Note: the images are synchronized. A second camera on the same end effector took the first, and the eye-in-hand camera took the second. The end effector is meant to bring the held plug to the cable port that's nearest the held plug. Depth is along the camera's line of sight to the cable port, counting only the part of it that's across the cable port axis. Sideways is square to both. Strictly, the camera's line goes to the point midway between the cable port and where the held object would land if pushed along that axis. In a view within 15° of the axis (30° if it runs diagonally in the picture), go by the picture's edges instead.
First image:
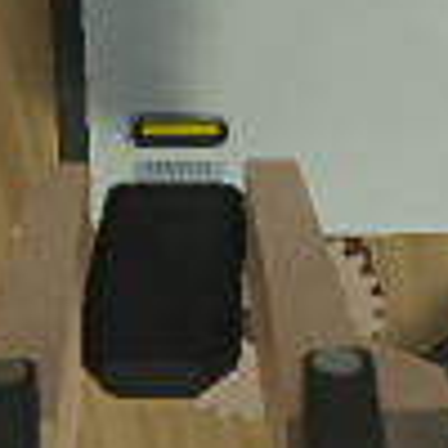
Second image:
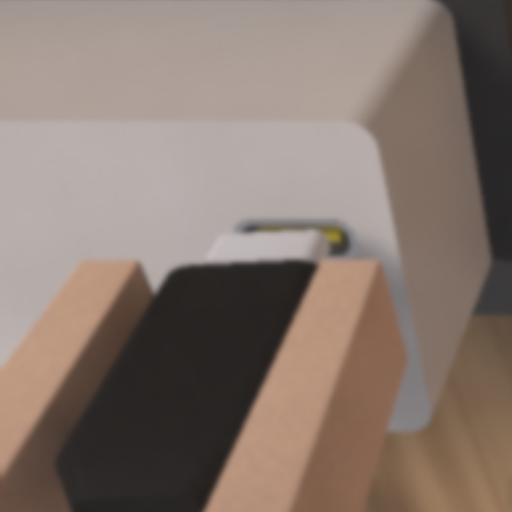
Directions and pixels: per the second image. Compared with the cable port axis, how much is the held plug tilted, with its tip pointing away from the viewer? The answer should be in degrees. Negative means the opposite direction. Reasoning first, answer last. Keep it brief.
Tip at (274, 244)
30 mm back along its center line: (194, 402)
If it were straight, that would be at (171, 404)
The difference has a component of 10.8 px toward the viewer
At about 6.63 px/mm, that's 10.8 / 6.63 = 1.6 mm
Its tail end leans asin(1.6 / 30) = 3° that way, so its tip points away from the viewer
Answer: 3
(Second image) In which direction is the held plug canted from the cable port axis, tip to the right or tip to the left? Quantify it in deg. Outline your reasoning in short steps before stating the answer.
Tip at (274, 244)
30 mm back along its center line: (194, 402)
If it were straight, that would be at (171, 404)
The difference has a component of 19.3 px to the right
At about 9.59 px/mm, that's 19.3 / 9.59 = 2.0 mm
Its tail end leans asin(2.0 / 30) = 4° that way, so its tip points to the left
Answer: Left, 4°
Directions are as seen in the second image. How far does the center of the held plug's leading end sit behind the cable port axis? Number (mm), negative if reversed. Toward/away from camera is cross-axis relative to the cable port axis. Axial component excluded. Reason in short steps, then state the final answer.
The second image: tip at (274, 244), cable port at (296, 240)
The first image: tip at (180, 172), cable port at (179, 132)
Let g be the gap along the axis, d the offset away from the second image's camera, and s the offset to the right in the second image
s ≈ -2.1 mm
In the second image it looks 1.7 mm out along the axis: 0.66 g + 0.75 d + 0.01 s = 1.7
In the first image it looks 5.8 mm out along the axis: 0.48 g - 0.7 d - 0.53 s = 5.8
Solving: g = 5.7 mm, d = -2.8 mm
Answer: -2.8
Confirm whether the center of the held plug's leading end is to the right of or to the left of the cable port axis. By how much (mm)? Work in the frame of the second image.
Left, 2.1 mm
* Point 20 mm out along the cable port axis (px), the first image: (182, 203)
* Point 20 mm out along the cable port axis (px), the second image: (236, 336)
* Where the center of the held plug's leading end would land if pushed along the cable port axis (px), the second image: (290, 219)
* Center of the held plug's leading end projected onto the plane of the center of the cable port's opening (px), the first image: (179, 153)
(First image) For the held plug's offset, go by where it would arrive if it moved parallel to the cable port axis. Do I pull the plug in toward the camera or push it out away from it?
Pull it in toward the camera, 3.5 mm.
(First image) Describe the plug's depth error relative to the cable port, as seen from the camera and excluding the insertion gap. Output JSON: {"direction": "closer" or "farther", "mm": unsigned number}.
{"direction": "farther", "mm": 3.5}
